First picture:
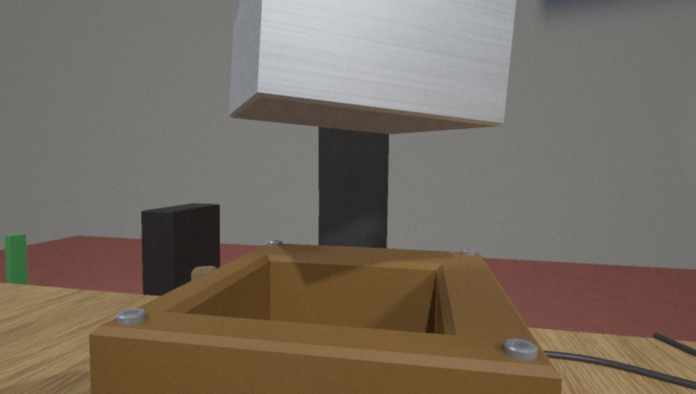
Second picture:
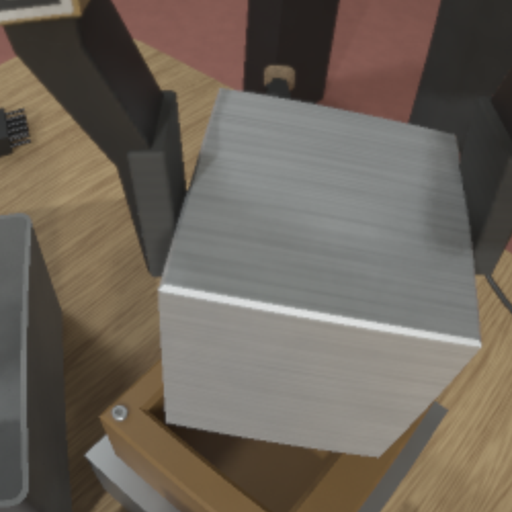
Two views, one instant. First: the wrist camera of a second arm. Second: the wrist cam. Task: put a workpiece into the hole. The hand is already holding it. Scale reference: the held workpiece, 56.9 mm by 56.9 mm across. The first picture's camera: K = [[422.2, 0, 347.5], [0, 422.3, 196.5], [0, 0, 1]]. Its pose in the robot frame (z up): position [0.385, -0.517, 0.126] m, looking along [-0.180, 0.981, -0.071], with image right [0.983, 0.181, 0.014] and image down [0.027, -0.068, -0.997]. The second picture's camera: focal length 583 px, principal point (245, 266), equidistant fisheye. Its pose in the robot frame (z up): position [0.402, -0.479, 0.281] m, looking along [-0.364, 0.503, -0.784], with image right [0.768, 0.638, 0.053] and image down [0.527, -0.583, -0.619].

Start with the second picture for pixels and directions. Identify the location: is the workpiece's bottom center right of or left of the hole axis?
right
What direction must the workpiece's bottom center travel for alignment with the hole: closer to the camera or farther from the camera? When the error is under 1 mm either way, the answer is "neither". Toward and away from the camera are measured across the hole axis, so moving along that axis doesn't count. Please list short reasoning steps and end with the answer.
The second picture: bottom at (286, 349), hole at (268, 401)
The first picture: bottom at (346, 121), hole at (332, 282)
Let g be the gap along the axis, d the offset away from the second picture's camera, and s the offset to the right in the second picture
s ≈ 2.1 mm
In the second picture it looks 15.5 mm out along the axis: 0.43 g + 0.9 d - 0.01 s = 15.5
In the first picture it looks 42.9 mm out along the axis: 0.96 g + 0.26 d + 0.07 s = 42.9
Solving: g = 45.8 mm, d = -4.6 mm
Answer: farther
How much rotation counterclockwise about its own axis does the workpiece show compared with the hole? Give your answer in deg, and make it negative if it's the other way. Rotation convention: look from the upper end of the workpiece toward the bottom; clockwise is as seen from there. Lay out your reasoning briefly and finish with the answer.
Across its bottom, its midline runs from (190, 332) to (379, 365)
Matched to the hole, that would run from (212, 293) to (364, 407)
So it's rolled about 31° counterclockwise
Answer: 31
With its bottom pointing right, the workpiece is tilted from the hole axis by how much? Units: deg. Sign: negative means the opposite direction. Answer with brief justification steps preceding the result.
Bottom at (286, 349)
50 mm back along its center line: (322, 240)
If it were straight, that would be at (311, 232)
The difference has a component of 12.2 px right
At about 4.65 px/mm, that's 12.2 / 4.65 = 2.6 mm
Its upper end leans asin(2.6 / 50) = 3° that way, so its bottom points left
Answer: -3
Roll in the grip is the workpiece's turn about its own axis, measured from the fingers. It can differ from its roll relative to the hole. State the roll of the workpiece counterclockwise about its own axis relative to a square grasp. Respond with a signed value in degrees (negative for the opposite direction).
-8
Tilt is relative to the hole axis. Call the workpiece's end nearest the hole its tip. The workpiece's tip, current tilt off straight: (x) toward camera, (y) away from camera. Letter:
y
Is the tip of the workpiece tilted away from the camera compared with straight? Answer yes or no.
yes
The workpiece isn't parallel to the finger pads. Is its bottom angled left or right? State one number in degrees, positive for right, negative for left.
-6
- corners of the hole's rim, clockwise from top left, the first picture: (176, 309), (270, 255), (436, 264), (445, 330)
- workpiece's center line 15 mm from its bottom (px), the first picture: (350, 65)
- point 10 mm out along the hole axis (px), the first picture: (333, 248)
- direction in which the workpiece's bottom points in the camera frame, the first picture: [-0.07, 0.99, 0.08]
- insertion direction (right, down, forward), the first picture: [-0.01, 1.00, 0.07]
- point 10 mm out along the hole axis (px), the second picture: (270, 389)
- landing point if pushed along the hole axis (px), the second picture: (271, 414)
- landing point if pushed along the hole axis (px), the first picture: (344, 286)
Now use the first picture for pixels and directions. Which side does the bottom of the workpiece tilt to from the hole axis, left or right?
left
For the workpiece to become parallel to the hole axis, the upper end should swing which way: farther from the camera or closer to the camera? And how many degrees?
1° farther
